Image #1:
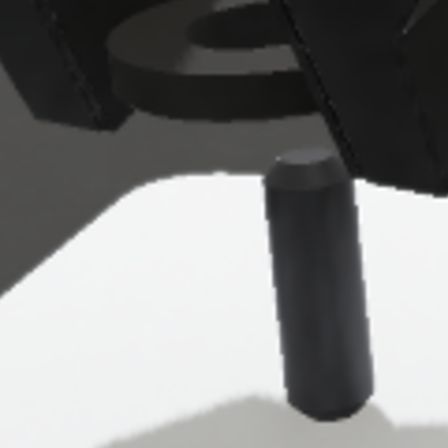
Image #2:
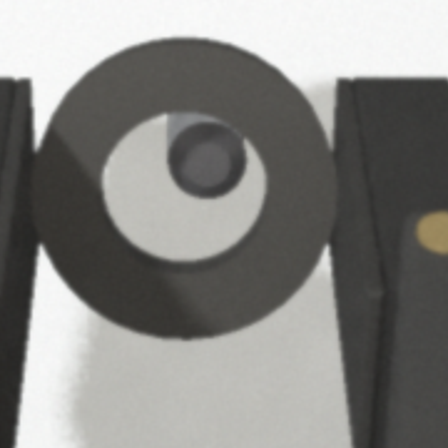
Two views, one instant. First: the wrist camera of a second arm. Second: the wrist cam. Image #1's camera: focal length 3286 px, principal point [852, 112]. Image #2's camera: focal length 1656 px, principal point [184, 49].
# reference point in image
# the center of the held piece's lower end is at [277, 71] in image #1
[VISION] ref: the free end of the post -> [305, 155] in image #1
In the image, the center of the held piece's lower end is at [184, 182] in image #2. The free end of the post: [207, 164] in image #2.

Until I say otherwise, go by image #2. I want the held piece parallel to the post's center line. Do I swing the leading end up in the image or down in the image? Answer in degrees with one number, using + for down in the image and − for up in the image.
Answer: +0.2
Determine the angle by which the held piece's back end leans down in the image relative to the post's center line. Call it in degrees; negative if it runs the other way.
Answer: +0.2
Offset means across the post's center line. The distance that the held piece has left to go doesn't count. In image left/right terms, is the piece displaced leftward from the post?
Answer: Yes
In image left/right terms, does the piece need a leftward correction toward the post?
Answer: No
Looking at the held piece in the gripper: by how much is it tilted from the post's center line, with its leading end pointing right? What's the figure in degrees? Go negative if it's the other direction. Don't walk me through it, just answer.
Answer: +0.6
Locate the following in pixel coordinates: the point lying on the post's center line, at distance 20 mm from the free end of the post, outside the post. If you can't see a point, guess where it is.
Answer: [213, 218]
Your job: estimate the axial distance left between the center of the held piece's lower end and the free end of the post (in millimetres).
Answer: 8
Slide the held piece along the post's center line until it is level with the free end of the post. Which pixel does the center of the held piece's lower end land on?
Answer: [183, 163]
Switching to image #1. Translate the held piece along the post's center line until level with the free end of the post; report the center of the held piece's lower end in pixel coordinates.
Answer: [286, 151]
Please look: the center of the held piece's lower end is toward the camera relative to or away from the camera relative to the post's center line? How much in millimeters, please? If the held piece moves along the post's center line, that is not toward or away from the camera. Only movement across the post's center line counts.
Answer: 2 mm away
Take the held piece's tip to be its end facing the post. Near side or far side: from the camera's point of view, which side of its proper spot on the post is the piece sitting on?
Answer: Far side
